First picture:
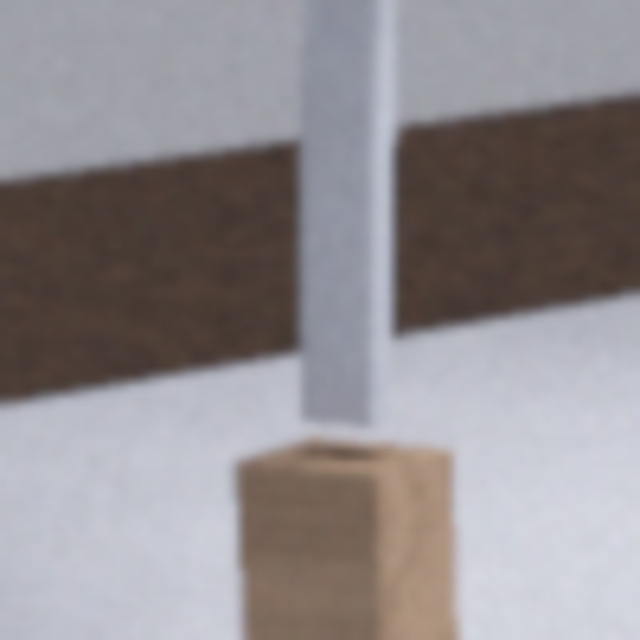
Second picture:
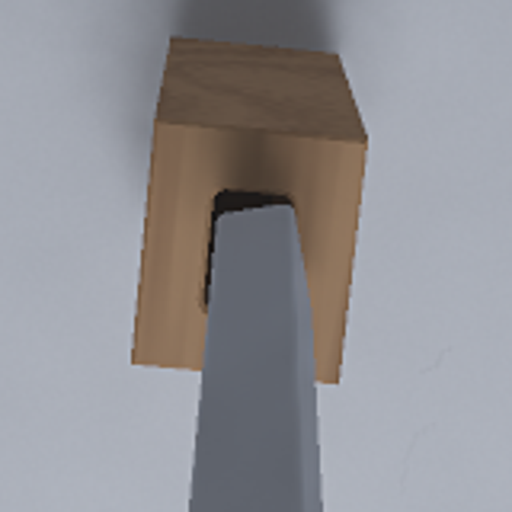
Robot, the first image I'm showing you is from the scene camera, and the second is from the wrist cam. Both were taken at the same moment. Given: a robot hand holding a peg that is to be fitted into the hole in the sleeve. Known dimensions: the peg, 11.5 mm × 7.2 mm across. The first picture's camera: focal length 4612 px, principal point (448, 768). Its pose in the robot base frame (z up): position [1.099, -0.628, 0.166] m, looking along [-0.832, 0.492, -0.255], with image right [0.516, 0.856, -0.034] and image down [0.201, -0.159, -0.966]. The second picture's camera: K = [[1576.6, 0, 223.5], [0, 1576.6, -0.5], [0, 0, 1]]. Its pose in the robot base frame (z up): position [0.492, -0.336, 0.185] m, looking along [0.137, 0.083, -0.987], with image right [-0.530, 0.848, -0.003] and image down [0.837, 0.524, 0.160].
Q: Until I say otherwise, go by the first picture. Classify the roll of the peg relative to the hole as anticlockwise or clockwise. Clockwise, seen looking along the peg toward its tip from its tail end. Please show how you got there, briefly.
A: Across its tip, its midline runs from (307, 417) to (383, 423)
Matched to the hole, that would run from (312, 414) to (378, 425)
So it's rolled about 16° anticlockwise
Answer: anticlockwise
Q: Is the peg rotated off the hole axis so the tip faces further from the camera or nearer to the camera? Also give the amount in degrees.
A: further, 3°
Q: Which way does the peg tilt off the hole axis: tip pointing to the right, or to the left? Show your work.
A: Tip at (345, 420)
50 mm back along its center line: (347, 72)
If it were straight, that would be at (331, 69)
The difference has a component of 16.2 px to the right
At about 7.13 px/mm, that's 16.2 / 7.13 = 2.3 mm
Its tail end leans asin(2.3 / 50) = 3° that way, so its tip points to the left
Answer: left
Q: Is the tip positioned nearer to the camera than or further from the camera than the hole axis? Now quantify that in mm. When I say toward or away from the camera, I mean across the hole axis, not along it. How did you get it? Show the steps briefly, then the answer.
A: The first picture: tip at (345, 420), hole at (343, 453)
The second picture: tip at (264, 267), hole at (248, 254)
Let g be the gap along the axis, d the offset away from the first picture's camera, and s the offset to the right in the first picture
s ≈ 0.4 mm
In the first picture it looks 4.8 mm out along the axis: 0.98 g + 0.19 d = 4.8
In the second picture it looks 1.4 mm across the axis (right is positive): 0.9 d + 0.44 s = 1.4
Solving: g = 4.6 mm, d = 1.4 mm
Answer: further, 1.4 mm
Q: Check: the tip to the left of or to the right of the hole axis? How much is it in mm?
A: right, 0.4 mm
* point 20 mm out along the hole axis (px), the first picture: (338, 315)
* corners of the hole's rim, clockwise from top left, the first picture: (294, 455), (324, 445), (393, 452), (363, 461)
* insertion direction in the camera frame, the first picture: [0.03, 0.97, 0.25]
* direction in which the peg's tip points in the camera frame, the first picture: [-0.01, 0.95, 0.31]
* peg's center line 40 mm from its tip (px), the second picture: (260, 500)
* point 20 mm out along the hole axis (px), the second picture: (251, 332)
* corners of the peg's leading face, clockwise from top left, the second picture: (214, 214), (292, 202), (313, 318), (236, 330)
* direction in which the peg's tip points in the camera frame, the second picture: [0.03, -0.23, 0.97]
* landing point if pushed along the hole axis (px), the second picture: (263, 251)
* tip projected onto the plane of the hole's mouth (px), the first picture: (346, 451)
